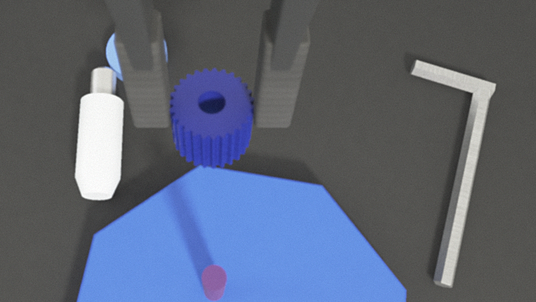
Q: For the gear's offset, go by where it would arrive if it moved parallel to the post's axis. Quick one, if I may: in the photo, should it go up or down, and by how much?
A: Down, 40.7 mm
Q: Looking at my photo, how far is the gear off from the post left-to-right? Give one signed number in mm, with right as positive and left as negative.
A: -0.7 mm
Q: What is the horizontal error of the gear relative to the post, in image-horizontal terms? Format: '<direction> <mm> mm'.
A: left 0.7 mm
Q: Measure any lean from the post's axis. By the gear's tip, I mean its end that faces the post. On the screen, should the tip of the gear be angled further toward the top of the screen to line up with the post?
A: Yes
